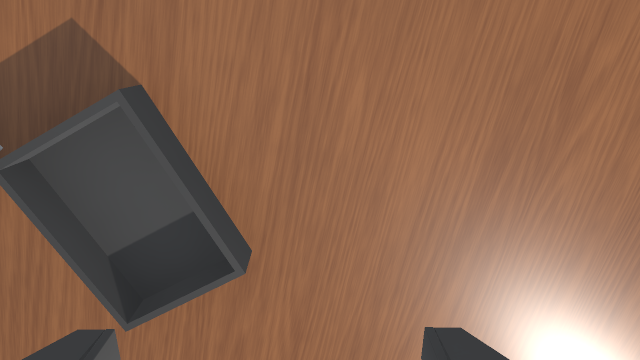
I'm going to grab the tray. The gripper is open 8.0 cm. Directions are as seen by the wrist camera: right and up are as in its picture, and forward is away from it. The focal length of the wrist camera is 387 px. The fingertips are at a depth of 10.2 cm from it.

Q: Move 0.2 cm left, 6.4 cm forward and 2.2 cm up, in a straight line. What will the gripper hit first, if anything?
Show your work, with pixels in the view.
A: Path of the gripper's tip: (272, 343) to (287, 229)
Height above the table: 12.0 cm to 5.2 cm
Nothing is in the way.
Answer: Nothing

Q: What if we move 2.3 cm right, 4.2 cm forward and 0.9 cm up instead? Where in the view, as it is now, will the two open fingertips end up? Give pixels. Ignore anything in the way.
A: (240, 270) and (454, 270)
